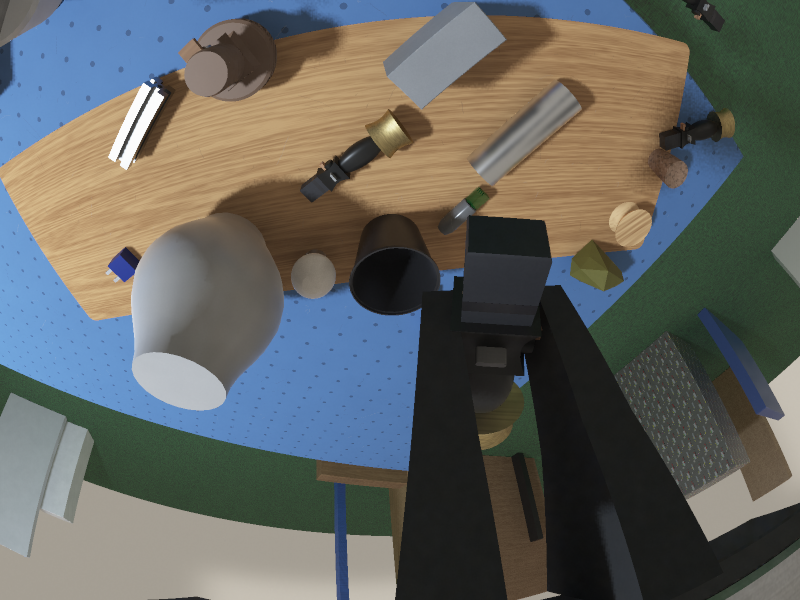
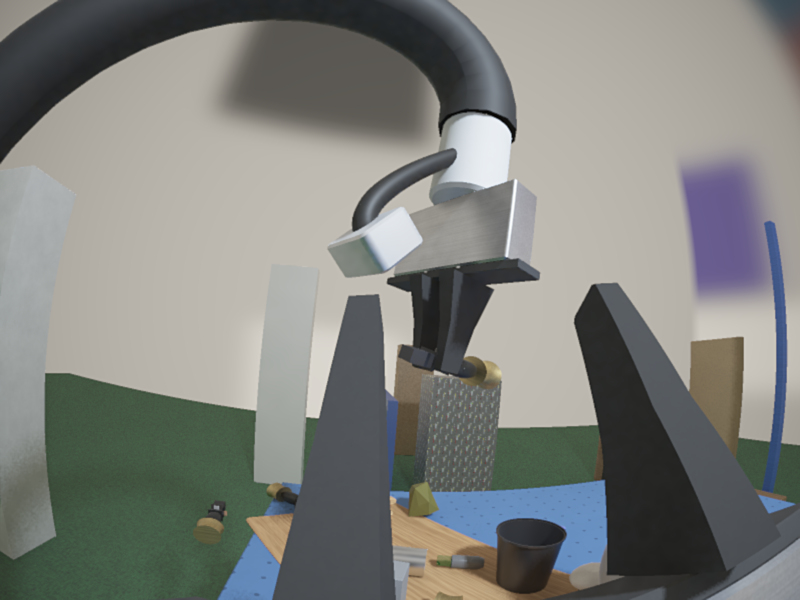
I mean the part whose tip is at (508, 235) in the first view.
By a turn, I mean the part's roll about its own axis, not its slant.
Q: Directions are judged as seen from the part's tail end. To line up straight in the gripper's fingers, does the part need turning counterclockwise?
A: No
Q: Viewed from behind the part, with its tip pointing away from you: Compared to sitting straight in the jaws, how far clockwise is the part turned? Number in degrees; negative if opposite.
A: -11
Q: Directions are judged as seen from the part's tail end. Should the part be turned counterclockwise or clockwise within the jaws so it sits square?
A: Clockwise
